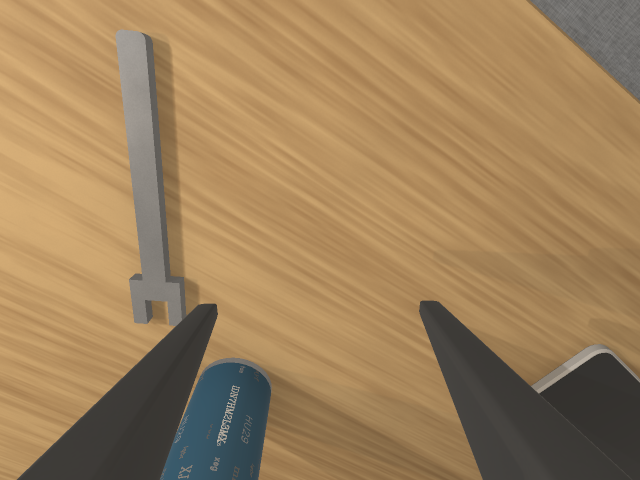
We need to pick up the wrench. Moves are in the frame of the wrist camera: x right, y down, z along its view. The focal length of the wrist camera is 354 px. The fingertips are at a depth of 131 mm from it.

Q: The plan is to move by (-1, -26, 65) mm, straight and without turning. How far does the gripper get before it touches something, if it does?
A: All the way
